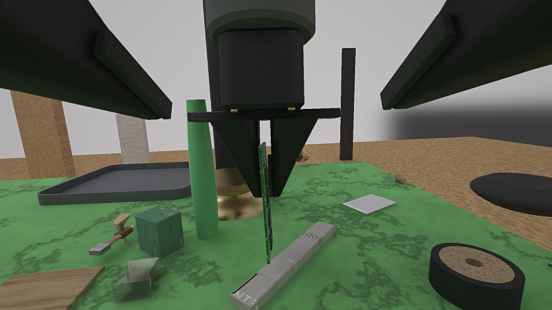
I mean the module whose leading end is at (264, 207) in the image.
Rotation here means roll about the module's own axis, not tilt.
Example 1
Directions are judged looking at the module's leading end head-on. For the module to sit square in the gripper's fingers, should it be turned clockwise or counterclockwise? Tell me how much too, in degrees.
Clockwise, 2°

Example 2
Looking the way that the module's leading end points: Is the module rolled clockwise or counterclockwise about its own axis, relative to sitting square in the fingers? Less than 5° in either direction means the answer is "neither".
neither
